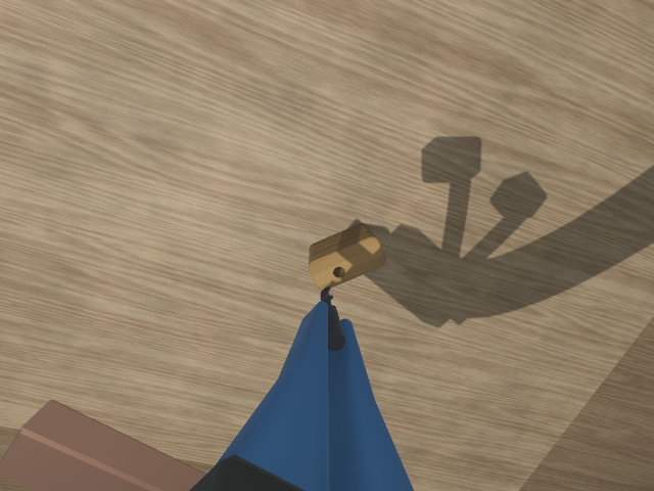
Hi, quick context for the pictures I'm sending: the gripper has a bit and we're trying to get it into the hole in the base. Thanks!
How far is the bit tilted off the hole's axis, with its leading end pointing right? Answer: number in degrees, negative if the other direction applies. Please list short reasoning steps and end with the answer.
Leading end at (325, 290)
50 mm back along its center line: (330, 314)
If it were straight, that would be at (328, 329)
The difference has a component of 3.7 px right
At about 1.82 px/mm, that's 3.7 / 1.82 = 2.0 mm
Its tail end leans asin(2.0 / 50) = 2° that way, so its leading end points left
Final answer: -2
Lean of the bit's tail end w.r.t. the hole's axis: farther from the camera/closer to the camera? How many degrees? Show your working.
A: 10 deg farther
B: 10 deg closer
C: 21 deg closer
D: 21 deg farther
Leading end at (325, 290)
50 mm back along its center line: (330, 314)
If it were straight, that would be at (328, 329)
The difference has a component of 14.0 px closer to the camera
At about 1.59 px/mm, that's 14.0 / 1.59 = 8.8 mm
Its tail end leans asin(8.8 / 50) = 10° that way, so its leading end points farther from the camera
Final answer: B
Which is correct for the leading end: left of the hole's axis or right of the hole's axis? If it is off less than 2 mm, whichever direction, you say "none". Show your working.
Leading end at (325, 290), hole at (339, 272)
Gap along the axis ≈ 8.4 mm
Pushed straight in, it lands at (325, 286)
Its miss has a component of 16.0 px left
Scale that way ≈ 1.36 px/mm
Offset = 16.0 / 1.36 = 11.8 mm
Final answer: Left
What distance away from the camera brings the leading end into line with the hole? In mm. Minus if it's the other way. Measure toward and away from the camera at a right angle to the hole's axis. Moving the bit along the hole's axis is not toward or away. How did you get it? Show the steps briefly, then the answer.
Leading end at (325, 290), hole at (339, 272)
Gap along the axis ≈ 8.4 mm
Pushed straight in, it lands at (325, 286)
Its miss has a component of 11.5 px farther from the camera
Scale that way ≈ 1.25 px/mm
Offset = 11.5 / 1.25 = 9.2 mm
Final answer: -9.2
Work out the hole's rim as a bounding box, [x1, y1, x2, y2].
[333, 266, 345, 277]
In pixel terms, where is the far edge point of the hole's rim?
(339, 277)
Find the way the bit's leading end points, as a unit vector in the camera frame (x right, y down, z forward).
[-0.06, -0.15, 0.99]
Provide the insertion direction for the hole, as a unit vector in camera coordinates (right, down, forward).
[-0.04, -0.33, 0.94]
